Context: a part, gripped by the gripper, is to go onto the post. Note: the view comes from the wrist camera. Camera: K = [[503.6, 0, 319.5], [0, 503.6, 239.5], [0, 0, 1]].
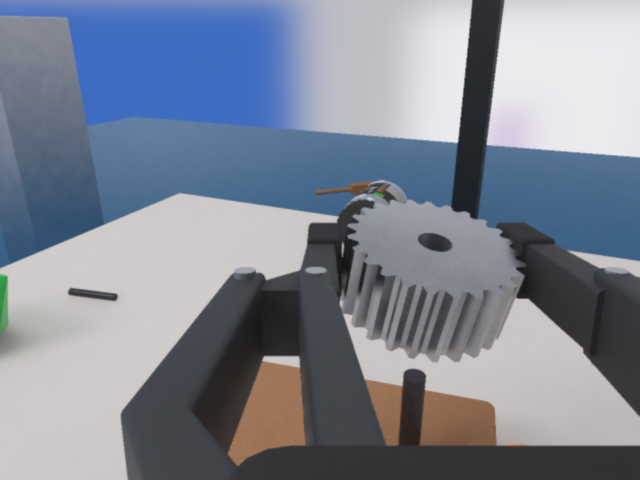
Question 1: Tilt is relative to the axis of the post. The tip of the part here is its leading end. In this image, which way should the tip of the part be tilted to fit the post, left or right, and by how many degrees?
Right, 9.1 degrees
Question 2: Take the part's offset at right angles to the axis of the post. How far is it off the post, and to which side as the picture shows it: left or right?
0.9 mm to the left
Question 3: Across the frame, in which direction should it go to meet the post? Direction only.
right
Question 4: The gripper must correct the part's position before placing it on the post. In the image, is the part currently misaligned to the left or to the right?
To the left
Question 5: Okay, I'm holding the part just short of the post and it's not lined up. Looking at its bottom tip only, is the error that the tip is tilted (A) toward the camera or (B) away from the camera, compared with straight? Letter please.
B
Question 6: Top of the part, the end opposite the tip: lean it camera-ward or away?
Away
